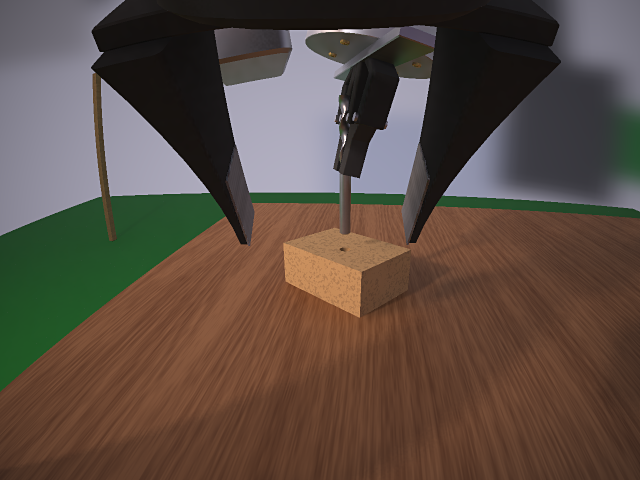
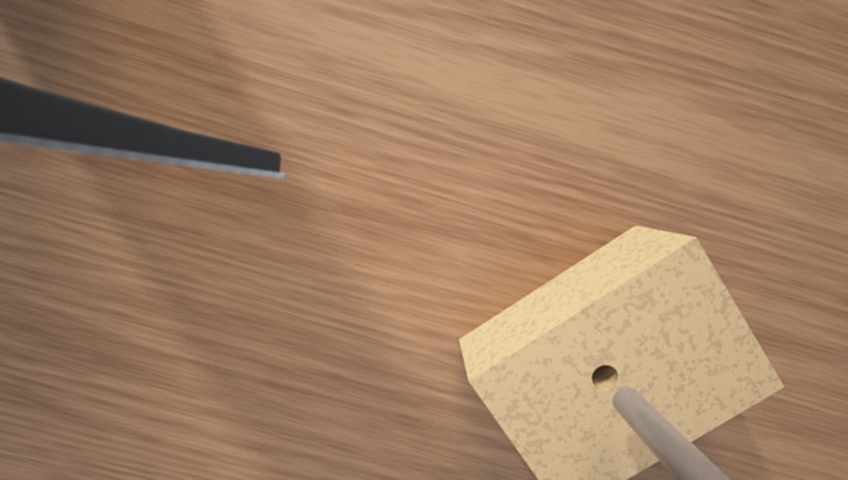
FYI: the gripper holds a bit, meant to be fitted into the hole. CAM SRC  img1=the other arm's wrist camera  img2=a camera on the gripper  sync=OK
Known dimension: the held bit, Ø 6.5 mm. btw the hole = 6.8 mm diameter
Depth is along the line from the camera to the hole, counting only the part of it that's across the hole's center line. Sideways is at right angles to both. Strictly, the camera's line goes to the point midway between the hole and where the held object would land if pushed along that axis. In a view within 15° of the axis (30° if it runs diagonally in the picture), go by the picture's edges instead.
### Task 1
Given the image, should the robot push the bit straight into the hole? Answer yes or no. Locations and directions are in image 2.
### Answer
Yes. It's lined up and straight, so slide it straight in.
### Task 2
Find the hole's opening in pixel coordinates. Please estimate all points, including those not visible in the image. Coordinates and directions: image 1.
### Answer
(344, 249)
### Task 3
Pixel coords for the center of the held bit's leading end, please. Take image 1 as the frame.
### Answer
(345, 233)
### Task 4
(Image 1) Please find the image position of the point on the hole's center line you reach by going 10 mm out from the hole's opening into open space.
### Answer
(345, 233)
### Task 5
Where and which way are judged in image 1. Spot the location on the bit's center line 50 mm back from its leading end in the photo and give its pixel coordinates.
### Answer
(344, 148)
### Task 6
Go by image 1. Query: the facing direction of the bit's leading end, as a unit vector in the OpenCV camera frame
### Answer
[0.02, 0.95, 0.32]
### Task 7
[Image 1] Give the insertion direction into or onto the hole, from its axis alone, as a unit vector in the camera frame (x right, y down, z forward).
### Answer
[0.02, 0.95, 0.32]
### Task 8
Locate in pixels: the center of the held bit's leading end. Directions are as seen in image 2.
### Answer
(625, 398)
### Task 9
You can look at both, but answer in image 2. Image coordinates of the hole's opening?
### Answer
(604, 377)
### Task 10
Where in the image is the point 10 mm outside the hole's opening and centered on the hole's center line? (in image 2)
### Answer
(624, 398)
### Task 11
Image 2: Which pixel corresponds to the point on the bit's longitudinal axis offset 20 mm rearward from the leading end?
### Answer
(682, 459)
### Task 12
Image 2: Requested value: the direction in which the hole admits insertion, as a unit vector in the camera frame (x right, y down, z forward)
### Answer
[0.00, -0.14, 0.99]
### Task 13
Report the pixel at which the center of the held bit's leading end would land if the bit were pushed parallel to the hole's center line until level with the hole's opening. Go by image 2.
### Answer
(604, 377)
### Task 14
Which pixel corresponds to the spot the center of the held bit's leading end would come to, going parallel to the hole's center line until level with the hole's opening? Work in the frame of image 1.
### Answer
(344, 249)
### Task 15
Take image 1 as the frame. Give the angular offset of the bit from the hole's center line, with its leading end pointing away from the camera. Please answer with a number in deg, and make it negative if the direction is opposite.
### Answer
0
